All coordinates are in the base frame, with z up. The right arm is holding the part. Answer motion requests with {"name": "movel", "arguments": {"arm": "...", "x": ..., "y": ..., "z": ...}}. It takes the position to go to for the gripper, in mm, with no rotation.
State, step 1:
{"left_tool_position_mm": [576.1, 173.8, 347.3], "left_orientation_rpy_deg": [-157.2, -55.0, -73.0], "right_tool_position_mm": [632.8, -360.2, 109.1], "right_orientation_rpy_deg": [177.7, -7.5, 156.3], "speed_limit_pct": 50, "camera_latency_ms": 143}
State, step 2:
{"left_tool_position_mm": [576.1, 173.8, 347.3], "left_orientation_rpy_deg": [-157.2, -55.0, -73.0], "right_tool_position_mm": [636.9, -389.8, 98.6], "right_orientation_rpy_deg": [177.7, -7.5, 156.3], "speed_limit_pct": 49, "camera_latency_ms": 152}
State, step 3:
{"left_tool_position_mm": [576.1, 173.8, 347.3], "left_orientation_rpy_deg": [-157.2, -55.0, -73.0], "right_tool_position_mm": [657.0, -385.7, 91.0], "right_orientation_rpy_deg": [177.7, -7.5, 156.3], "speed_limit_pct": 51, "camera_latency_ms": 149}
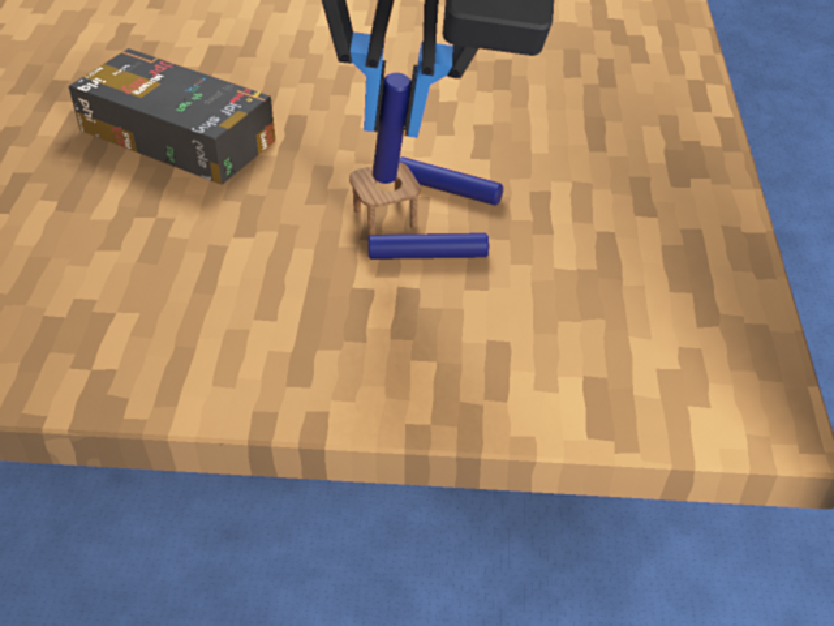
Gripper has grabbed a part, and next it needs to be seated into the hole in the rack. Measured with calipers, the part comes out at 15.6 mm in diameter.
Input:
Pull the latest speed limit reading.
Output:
51%
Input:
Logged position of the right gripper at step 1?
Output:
[632.8, -360.2, 109.1]
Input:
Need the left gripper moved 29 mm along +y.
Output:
{"name": "movel", "arguments": {"arm": "left", "x": 576.1, "y": 202.8, "z": 347.3}}
